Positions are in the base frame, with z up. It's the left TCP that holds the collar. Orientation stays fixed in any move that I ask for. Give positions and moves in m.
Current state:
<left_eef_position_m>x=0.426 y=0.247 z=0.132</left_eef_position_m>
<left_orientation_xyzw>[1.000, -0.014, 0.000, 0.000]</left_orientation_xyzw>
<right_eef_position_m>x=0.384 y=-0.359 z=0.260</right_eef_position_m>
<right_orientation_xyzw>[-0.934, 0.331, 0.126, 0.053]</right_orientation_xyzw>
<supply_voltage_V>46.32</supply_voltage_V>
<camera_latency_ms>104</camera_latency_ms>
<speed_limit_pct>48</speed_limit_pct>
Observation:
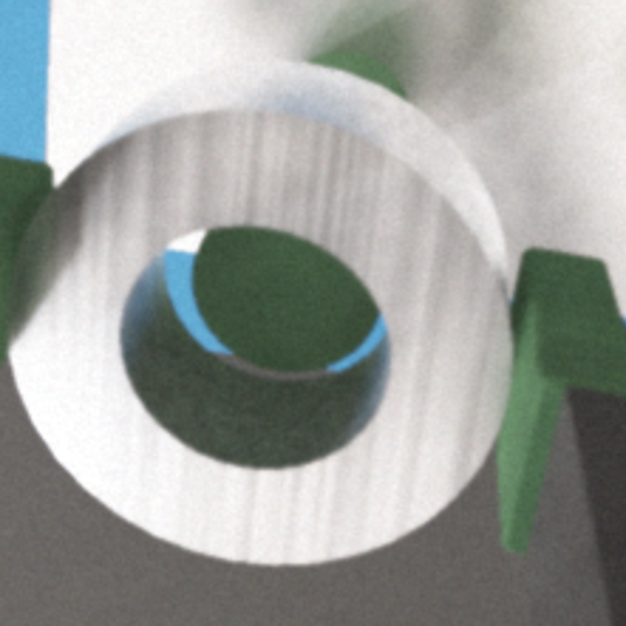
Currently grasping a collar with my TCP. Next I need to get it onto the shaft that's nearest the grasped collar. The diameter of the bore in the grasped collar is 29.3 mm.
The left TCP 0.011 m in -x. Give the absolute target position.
x=0.415 y=0.247 z=0.132

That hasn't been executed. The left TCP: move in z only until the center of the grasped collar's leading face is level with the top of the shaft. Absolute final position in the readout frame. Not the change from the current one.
x=0.426 y=0.247 z=0.132
